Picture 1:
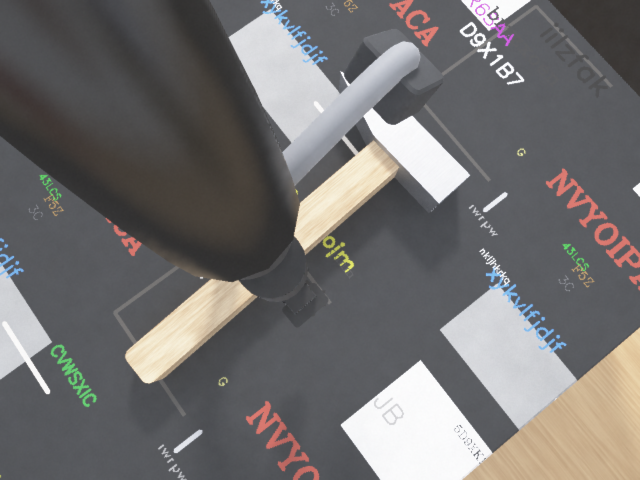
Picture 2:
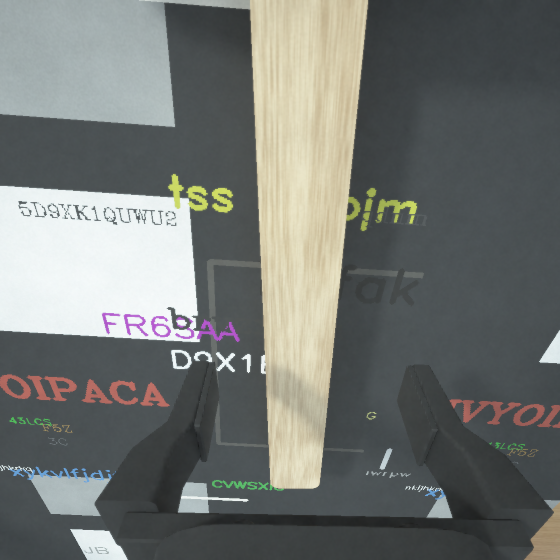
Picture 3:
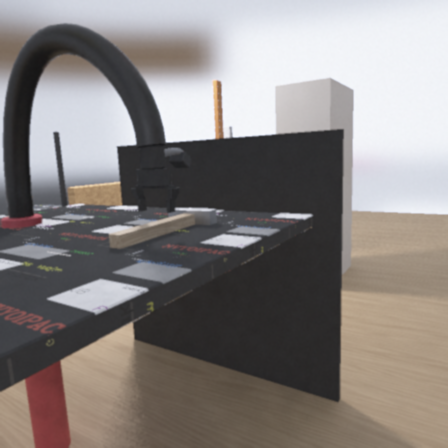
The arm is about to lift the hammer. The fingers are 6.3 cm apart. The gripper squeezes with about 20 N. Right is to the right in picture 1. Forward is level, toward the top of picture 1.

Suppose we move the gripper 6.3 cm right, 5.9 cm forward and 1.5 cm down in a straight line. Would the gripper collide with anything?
No
